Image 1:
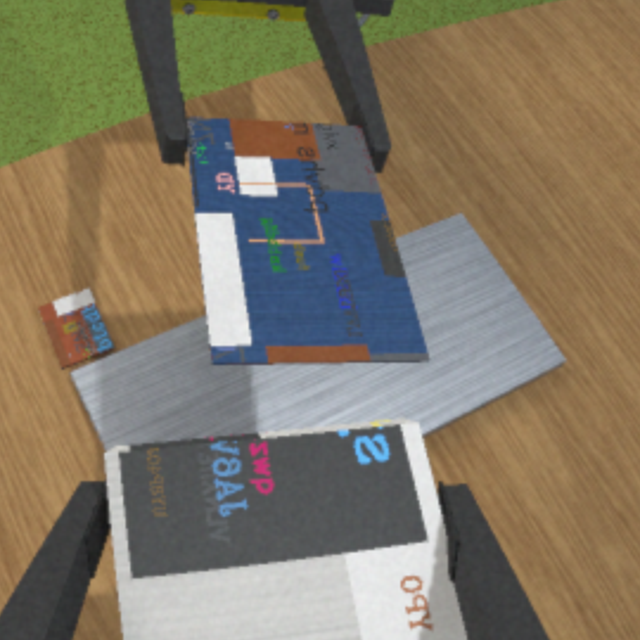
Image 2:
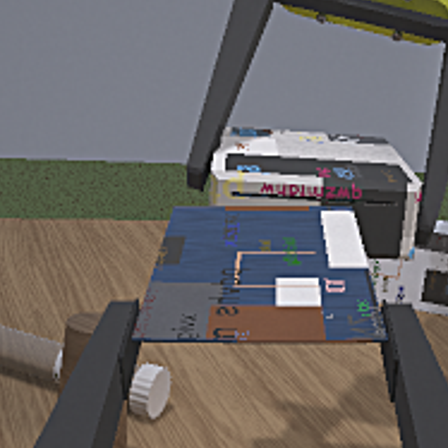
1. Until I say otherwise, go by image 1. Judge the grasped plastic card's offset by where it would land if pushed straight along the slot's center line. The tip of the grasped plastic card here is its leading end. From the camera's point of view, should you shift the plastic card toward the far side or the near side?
The near side

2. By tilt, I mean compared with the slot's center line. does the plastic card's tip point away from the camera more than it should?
no

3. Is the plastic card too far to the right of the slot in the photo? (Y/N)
Y

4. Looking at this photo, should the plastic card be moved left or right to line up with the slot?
It should be moved left.
